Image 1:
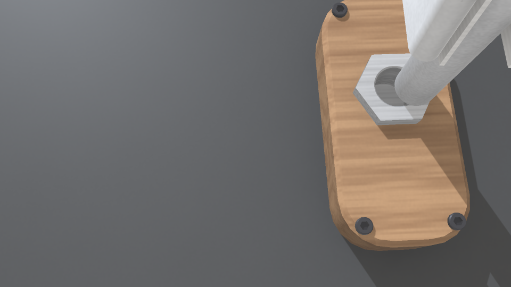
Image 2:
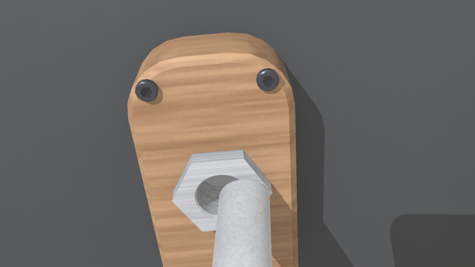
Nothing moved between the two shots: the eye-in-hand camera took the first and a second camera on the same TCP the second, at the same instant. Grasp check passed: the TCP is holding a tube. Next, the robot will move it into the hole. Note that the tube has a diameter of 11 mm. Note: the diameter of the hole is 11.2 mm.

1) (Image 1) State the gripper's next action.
Swing the tube's rear end 4 degrees right and 4 degrees up in the image, pivoting on its tip. Move the tube 4.8 mm left. Then slide it straight in.
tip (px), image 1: (415, 86)
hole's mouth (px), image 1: (396, 86)
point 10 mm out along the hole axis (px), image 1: (408, 70)
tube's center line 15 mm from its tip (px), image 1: (433, 64)
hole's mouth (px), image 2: (222, 197)
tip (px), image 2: (244, 198)
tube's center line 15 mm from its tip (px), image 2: (242, 253)
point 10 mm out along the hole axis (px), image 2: (222, 228)
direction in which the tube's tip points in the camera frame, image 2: [0.04, -0.57, 0.82]
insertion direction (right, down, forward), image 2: [-0.03, -0.51, 0.86]
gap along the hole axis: 0.7 mm
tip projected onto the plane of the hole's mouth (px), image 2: (244, 196)
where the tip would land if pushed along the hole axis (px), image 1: (414, 87)
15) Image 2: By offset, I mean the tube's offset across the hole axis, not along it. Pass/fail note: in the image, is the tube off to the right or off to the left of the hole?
Off to the right
